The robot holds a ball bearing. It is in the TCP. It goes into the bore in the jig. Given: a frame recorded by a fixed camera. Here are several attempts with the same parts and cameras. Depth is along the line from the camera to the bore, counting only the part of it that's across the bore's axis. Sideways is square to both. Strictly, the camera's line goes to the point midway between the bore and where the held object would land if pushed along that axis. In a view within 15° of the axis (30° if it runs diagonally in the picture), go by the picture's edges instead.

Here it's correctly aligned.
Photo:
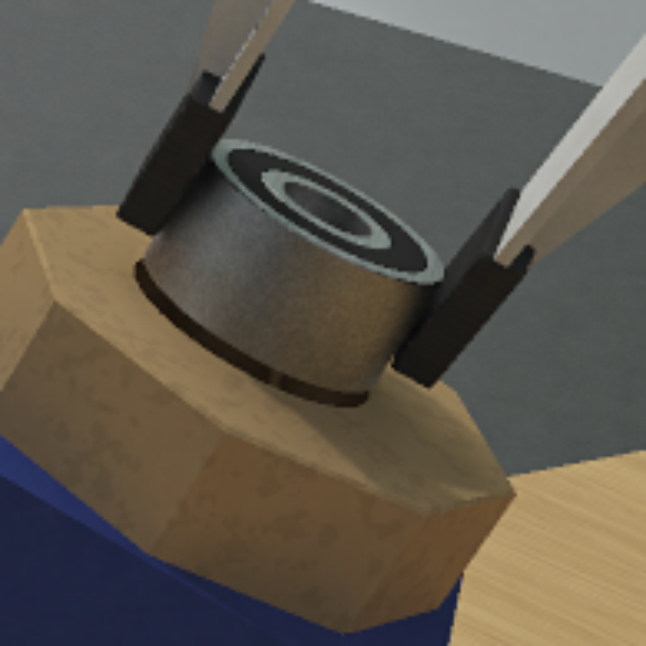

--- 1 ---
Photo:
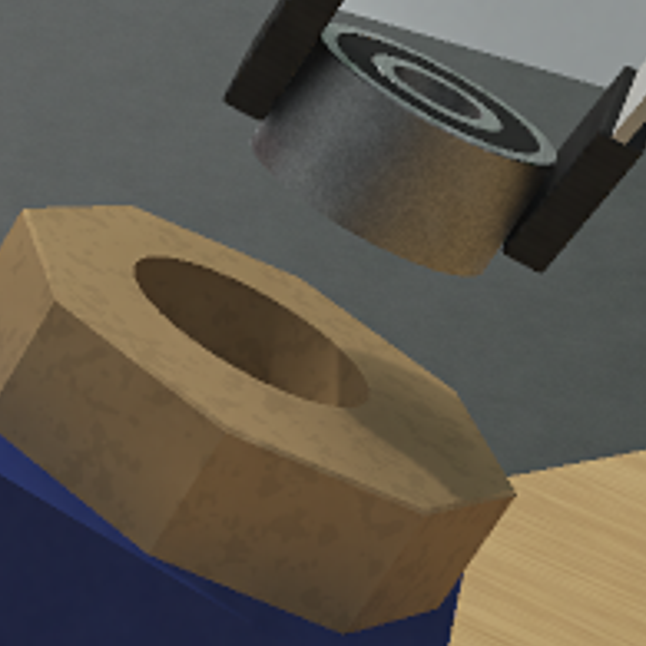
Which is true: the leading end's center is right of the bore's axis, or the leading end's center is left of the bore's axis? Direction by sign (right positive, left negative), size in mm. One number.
4.7

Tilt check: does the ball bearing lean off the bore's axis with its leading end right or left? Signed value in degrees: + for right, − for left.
0

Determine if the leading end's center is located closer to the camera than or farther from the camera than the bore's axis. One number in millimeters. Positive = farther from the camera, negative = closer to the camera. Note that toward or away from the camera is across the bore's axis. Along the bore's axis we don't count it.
7.0

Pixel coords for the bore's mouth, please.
(251, 330)

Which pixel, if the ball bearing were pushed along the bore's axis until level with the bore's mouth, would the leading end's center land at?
(283, 334)

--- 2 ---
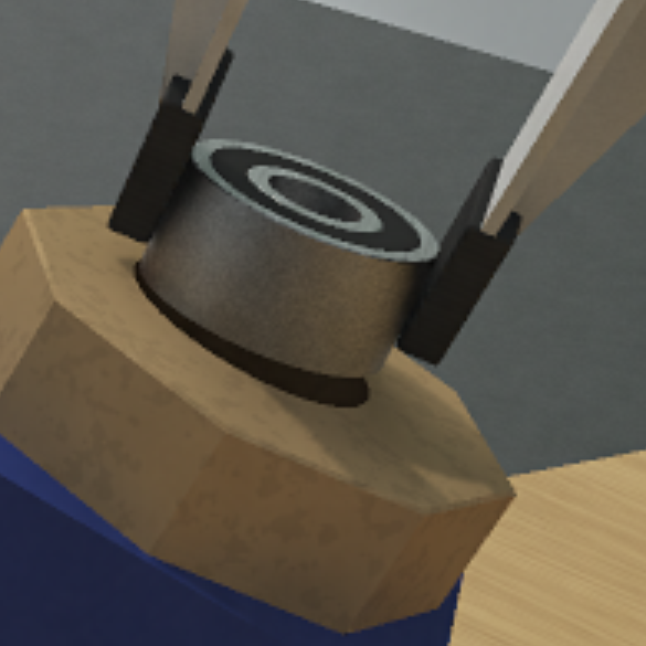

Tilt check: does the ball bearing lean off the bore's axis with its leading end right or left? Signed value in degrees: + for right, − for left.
6

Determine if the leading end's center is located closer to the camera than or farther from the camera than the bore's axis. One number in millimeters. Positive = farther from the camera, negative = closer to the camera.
3.2

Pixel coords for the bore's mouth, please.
(251, 330)

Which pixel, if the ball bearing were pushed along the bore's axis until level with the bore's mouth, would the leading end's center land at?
(253, 324)

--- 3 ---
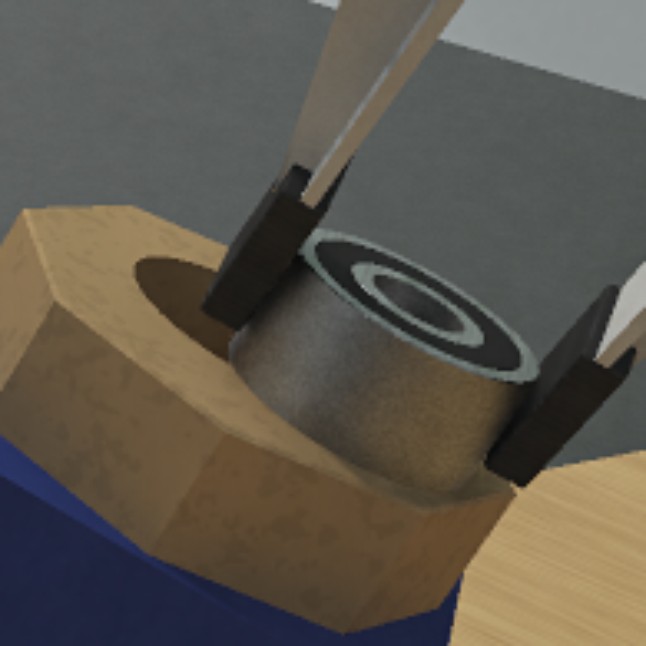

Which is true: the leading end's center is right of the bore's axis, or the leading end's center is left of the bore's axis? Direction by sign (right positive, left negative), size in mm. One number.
19.3

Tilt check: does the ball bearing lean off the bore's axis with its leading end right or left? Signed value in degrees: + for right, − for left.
0

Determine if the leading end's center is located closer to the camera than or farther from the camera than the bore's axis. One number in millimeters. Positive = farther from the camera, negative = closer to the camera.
-12.0

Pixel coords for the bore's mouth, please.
(251, 330)

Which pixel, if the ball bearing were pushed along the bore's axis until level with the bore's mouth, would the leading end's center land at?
(346, 413)

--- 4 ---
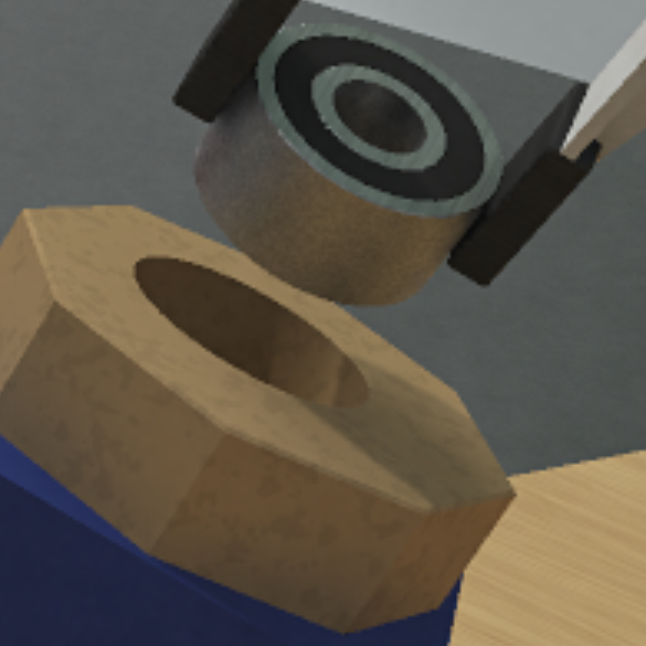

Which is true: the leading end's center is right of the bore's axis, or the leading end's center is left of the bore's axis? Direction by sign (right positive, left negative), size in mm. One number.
-1.8

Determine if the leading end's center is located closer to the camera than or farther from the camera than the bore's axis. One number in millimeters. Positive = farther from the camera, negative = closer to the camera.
2.3

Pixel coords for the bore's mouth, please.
(251, 330)

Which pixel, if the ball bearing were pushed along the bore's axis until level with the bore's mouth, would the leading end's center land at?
(243, 320)

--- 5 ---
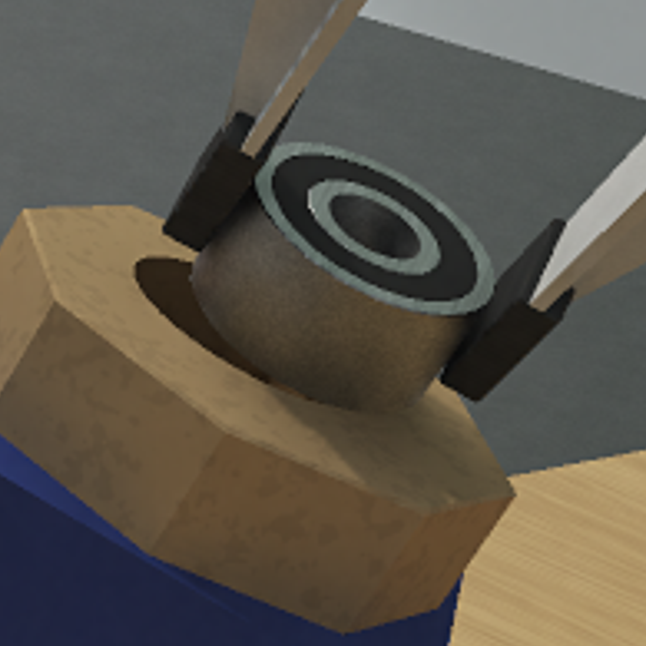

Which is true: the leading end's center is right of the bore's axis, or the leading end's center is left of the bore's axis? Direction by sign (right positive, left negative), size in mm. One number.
7.2

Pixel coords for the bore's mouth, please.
(251, 330)

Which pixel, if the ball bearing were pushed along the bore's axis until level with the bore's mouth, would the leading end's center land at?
(293, 349)

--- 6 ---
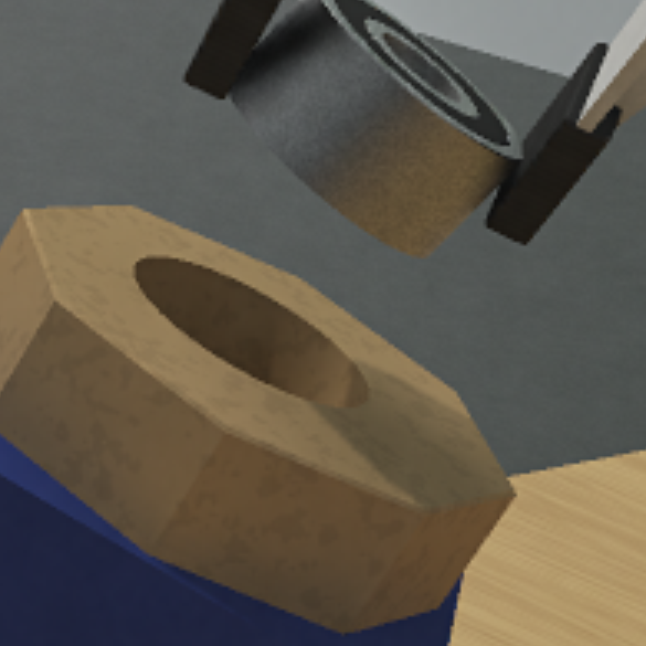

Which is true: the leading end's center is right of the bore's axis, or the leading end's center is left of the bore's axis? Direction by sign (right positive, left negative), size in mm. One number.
-3.4

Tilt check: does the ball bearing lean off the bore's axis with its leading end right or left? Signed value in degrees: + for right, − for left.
-11

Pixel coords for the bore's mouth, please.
(251, 330)

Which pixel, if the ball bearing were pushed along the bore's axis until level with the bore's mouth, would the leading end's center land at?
(232, 319)

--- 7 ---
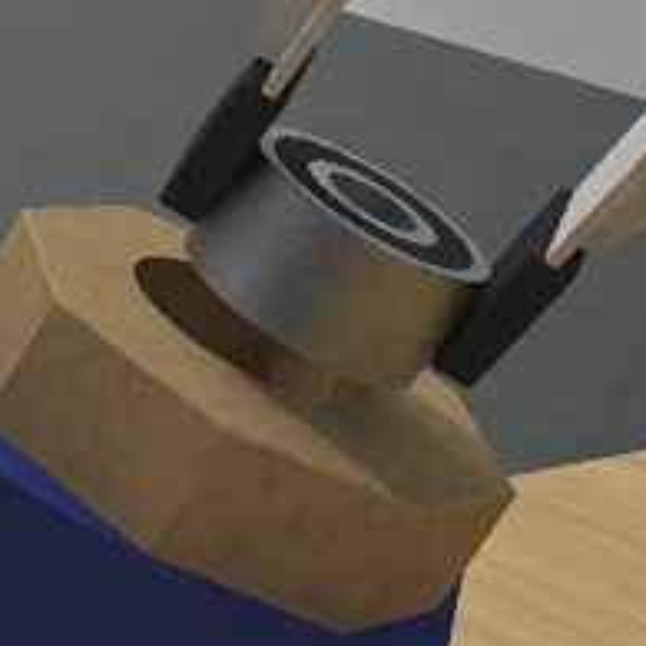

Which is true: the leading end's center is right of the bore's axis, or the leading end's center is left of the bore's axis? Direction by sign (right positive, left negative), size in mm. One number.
4.5

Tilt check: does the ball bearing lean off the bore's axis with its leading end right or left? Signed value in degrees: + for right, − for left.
-2

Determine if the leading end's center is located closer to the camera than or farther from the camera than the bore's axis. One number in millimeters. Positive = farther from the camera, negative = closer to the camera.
-5.5

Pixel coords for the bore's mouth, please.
(251, 330)

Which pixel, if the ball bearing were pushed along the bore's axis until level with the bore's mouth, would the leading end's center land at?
(270, 353)
